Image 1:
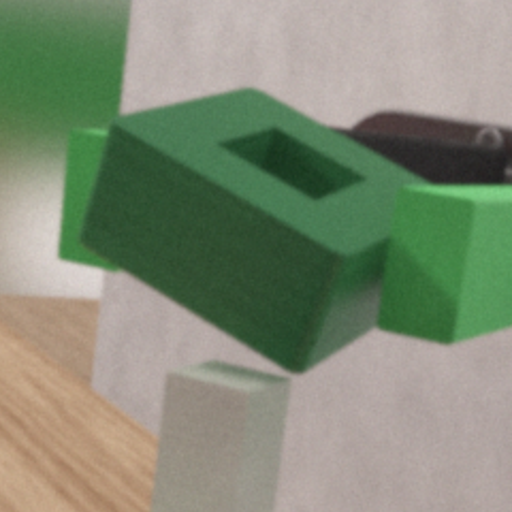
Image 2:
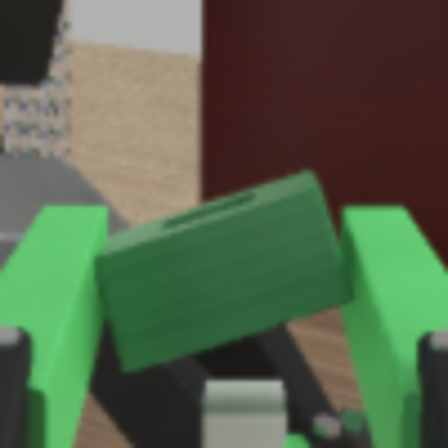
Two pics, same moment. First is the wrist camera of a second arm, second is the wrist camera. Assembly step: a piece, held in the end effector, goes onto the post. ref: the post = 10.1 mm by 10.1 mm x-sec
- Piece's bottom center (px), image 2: [241, 316]
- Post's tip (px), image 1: [230, 375]
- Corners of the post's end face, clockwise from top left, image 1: [166, 371], [213, 359], [292, 378], [249, 391]
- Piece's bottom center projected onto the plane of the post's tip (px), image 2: [240, 400]
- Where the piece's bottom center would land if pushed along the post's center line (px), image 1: [240, 374]
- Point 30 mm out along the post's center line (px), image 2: [247, 166]

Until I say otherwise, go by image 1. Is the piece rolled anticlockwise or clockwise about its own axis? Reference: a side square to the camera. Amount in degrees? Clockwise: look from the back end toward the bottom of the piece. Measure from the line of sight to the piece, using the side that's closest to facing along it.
23° clockwise
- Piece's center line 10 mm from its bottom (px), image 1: [282, 193]

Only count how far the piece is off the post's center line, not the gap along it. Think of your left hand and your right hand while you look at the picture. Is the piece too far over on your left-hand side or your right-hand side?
It's too far over on the right-hand side.

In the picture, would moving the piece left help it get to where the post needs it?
Yes

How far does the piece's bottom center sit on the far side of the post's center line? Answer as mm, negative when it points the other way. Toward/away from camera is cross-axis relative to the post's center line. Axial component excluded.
+0.9
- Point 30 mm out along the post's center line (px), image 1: [266, 95]
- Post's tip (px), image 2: [244, 396]
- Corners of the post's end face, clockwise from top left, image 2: [205, 380], [282, 380], [286, 414], [204, 413]
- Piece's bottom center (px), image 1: [253, 274]

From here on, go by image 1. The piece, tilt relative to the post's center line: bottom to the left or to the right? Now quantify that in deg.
11° left

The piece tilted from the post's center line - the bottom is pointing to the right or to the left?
Left
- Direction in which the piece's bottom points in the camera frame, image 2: [0.31, 0.95, -0.04]
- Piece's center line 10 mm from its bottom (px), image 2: [217, 239]

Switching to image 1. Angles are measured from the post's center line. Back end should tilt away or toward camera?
away

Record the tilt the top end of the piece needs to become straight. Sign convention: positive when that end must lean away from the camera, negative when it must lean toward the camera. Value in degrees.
18°
